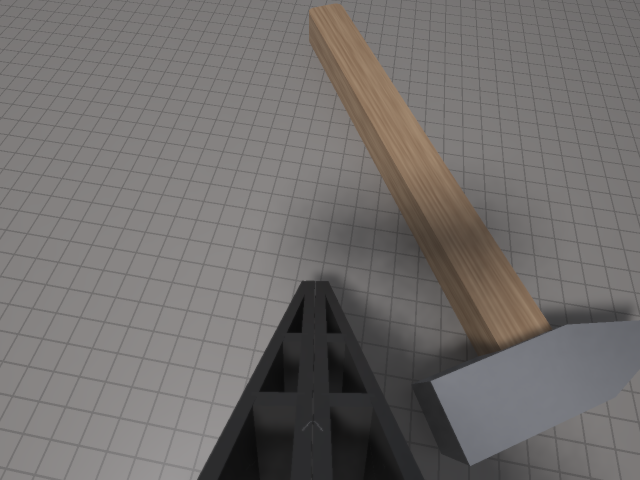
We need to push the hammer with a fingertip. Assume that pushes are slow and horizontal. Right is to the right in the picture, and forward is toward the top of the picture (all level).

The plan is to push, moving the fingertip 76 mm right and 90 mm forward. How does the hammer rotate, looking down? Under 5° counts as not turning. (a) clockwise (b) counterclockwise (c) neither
a

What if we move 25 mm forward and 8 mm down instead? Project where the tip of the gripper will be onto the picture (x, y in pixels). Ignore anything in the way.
(315, 240)

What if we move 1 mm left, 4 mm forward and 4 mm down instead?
(310, 289)
